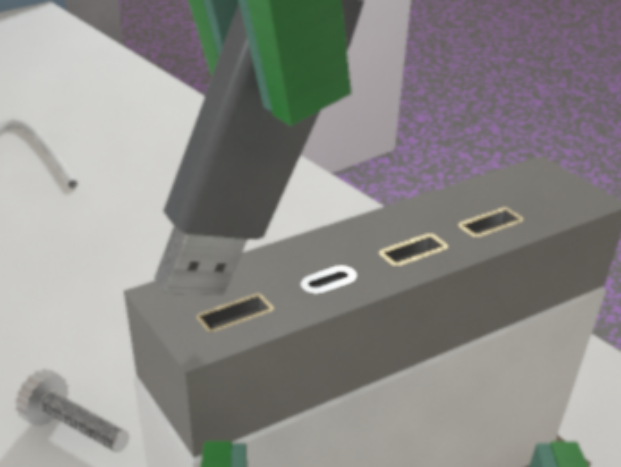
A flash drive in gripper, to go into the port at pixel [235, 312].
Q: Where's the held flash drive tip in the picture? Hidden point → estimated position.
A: [189, 287]
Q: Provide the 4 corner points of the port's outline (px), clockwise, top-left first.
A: [197, 316], [258, 295], [271, 309], [210, 331]
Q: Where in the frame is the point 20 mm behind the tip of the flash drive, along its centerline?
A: [232, 182]
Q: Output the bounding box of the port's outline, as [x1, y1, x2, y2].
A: [197, 295, 271, 331]
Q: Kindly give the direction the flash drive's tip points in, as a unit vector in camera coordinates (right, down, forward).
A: [-0.39, 0.77, 0.51]
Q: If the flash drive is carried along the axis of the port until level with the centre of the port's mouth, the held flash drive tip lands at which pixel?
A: [192, 326]
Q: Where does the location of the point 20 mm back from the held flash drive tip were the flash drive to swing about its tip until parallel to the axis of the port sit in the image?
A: [180, 180]
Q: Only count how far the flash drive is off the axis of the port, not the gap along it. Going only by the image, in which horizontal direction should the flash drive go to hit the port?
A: Rightward
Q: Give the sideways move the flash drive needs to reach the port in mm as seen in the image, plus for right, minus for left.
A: +7.7 mm
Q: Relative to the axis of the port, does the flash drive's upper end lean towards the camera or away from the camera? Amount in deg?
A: Away, 5.9°
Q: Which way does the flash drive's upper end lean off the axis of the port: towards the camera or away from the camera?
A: Away
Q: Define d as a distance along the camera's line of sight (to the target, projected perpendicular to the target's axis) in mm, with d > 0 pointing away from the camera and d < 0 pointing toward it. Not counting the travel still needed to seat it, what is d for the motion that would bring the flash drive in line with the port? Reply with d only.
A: 3.2
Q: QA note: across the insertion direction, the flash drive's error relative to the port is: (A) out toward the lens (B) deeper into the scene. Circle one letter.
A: A
